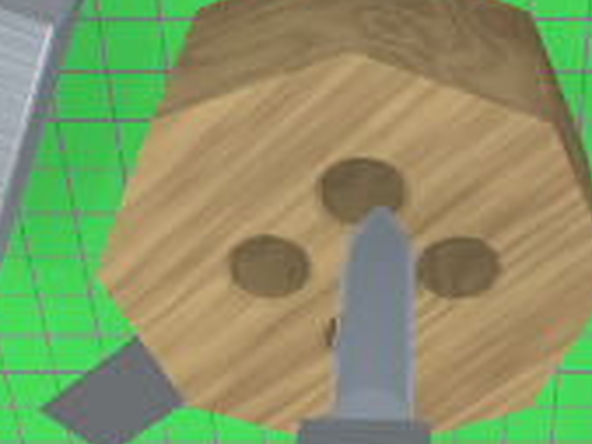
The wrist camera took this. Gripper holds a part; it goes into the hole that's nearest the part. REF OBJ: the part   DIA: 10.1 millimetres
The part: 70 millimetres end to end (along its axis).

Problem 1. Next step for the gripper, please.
Tilt the part's rear end 2.3° to the far side, pivoting on its tip. Move the part 2.9 mm left and 1.9 mm to the near side. Then guide it straight in.
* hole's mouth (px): (362, 196)
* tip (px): (380, 212)
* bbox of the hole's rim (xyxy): [319, 162, 404, 230]
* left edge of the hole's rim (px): (319, 194)
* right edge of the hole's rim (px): (405, 199)
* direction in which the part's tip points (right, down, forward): [-0.01, -0.43, 0.90]
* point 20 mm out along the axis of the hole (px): (355, 289)
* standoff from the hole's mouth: 1.2 mm
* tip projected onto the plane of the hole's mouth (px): (380, 207)
